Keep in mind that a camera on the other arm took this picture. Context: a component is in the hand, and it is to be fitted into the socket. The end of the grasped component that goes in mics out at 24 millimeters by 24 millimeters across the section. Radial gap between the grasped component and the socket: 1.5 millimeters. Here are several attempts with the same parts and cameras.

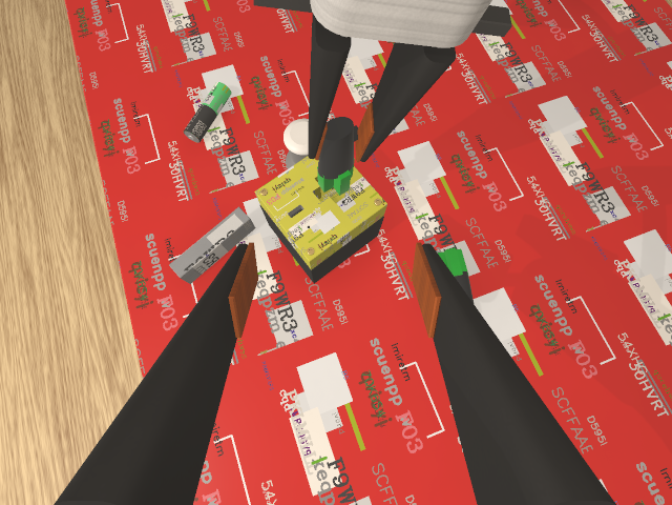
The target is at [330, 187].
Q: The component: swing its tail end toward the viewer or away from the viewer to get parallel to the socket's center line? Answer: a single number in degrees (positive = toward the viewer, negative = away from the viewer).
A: 1
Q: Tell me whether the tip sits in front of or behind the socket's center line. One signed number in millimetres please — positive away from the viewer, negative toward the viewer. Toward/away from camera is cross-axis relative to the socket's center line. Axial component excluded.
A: -5.5
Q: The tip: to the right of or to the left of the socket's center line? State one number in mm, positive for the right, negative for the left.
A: 3.6
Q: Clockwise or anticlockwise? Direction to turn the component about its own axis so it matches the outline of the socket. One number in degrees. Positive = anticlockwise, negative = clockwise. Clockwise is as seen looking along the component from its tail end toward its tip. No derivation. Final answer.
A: 5

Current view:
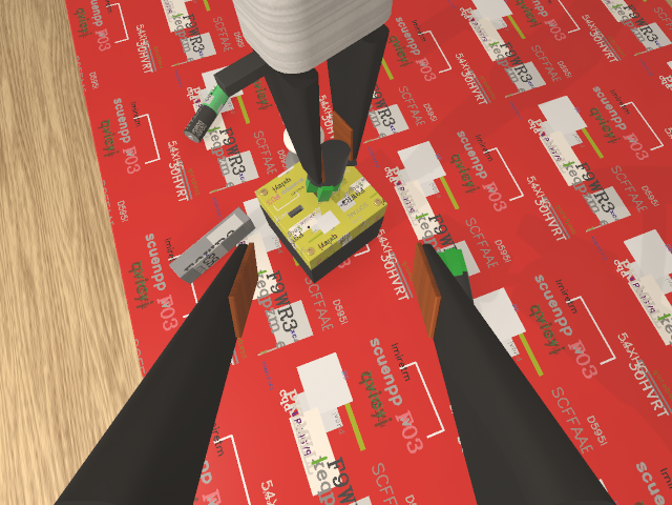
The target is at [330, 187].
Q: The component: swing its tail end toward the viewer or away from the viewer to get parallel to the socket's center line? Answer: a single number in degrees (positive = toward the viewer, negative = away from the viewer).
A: -5
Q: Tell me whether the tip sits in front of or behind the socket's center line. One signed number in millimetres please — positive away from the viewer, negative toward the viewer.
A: -1.1
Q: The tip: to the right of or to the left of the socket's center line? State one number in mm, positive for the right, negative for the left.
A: -7.0
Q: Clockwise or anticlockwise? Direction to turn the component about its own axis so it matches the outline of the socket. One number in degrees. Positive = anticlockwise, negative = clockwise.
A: 31

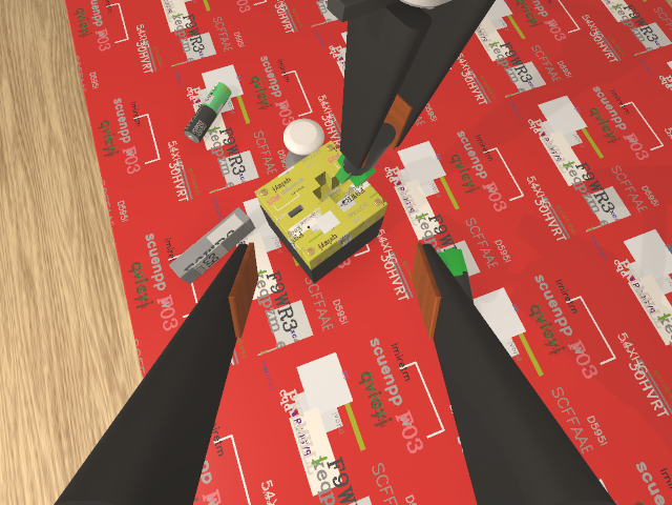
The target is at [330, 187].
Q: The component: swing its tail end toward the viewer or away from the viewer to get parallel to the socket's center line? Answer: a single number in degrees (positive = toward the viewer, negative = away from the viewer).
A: -8
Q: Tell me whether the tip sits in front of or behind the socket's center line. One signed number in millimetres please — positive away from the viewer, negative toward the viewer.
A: 2.9
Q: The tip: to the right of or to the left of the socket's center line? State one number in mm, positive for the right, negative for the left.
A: 14.7
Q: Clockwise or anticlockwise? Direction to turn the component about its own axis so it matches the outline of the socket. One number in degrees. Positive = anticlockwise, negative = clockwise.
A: 0

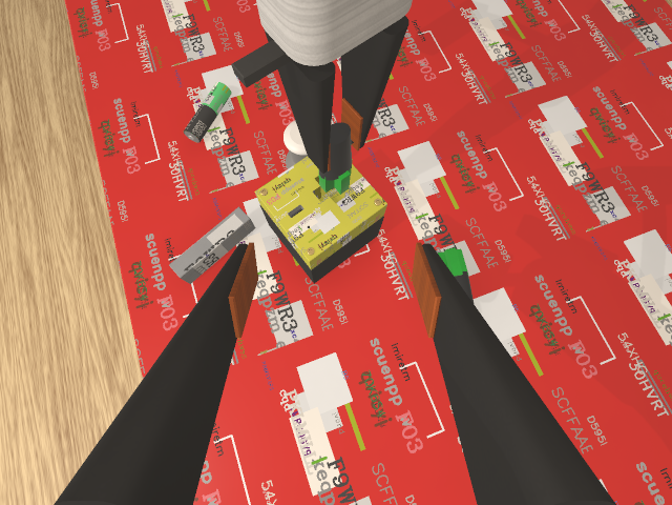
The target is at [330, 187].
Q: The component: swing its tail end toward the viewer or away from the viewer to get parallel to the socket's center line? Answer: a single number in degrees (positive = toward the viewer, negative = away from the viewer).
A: 0
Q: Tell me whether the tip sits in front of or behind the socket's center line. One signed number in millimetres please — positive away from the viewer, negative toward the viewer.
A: 2.8
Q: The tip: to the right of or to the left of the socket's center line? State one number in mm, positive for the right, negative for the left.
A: 3.7
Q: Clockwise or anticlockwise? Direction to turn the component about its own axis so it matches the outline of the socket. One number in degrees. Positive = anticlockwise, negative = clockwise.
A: 0

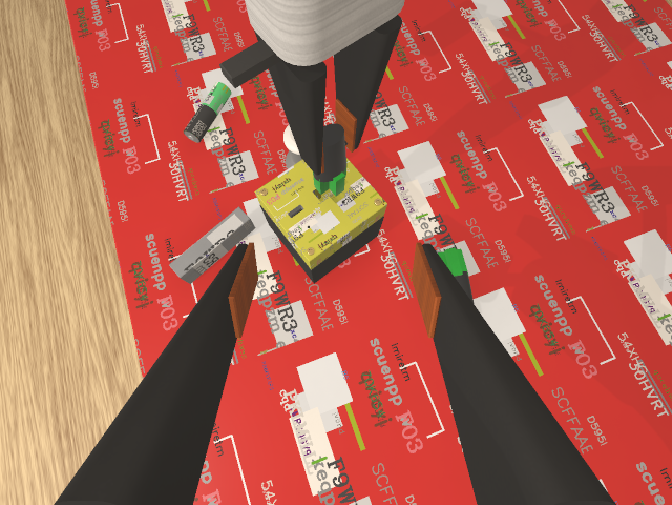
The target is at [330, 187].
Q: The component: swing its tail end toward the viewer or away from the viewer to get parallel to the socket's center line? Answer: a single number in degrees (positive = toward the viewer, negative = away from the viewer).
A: 0
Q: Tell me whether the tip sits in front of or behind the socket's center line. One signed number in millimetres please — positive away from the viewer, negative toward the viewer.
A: 0.0
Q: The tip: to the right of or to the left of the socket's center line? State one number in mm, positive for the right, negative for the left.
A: 0.0
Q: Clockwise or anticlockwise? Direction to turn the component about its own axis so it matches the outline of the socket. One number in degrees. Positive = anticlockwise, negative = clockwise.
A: 0

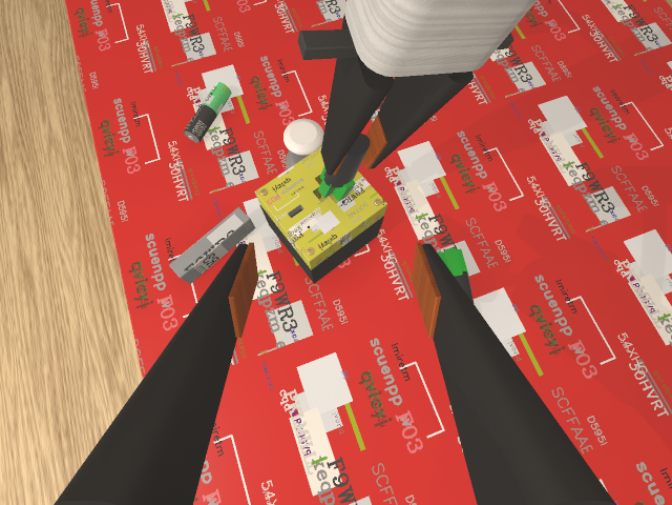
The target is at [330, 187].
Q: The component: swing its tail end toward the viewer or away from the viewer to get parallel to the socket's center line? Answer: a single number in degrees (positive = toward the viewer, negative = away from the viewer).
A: -1
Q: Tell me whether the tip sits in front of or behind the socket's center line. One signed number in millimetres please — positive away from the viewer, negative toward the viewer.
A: -2.9
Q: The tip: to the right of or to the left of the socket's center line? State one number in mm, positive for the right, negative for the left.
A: 2.0
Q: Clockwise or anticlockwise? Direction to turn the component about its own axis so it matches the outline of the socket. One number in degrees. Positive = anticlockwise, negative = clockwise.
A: 0
